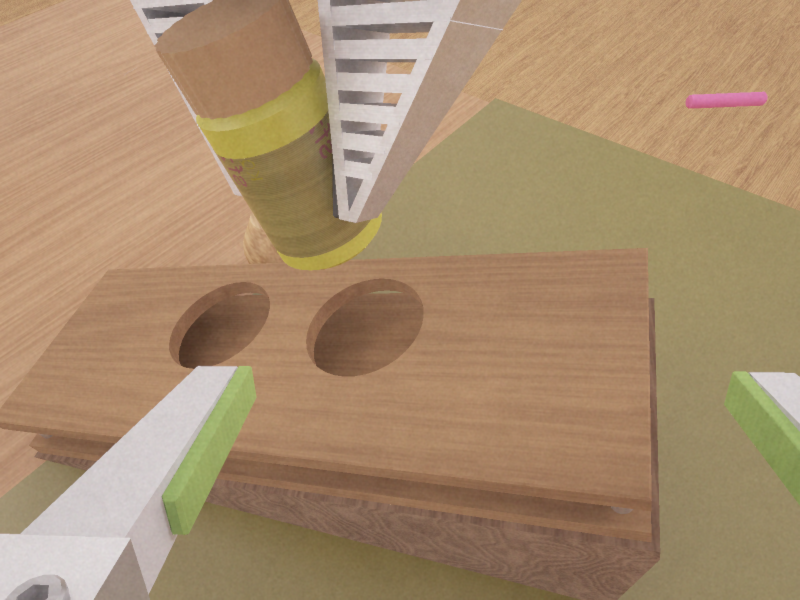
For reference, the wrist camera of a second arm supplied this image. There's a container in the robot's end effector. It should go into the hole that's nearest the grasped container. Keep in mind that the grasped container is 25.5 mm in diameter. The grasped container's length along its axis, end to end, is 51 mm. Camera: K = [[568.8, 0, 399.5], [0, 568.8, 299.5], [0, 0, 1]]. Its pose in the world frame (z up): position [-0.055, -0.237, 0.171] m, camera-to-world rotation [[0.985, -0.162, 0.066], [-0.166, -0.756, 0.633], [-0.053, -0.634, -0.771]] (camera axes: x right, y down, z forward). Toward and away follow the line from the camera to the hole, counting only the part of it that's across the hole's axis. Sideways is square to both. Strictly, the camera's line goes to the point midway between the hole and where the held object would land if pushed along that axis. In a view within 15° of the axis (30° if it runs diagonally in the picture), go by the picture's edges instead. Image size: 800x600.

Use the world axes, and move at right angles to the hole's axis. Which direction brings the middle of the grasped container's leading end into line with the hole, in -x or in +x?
-x
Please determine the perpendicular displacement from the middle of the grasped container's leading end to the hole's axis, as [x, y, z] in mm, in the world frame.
[-3.2, -1.9, -0.6]
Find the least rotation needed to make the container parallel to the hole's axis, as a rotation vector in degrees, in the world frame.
[0, 0, 0]
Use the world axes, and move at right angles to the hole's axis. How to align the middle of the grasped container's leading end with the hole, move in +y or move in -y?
-y
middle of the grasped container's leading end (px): [332, 236]
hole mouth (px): [363, 324]
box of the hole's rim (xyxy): [306, 278, 423, 376]
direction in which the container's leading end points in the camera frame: [0.30, 0.66, 0.69]
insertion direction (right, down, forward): [0.30, 0.65, 0.69]
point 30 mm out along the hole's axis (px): [318, 242]
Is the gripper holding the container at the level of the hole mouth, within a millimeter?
no
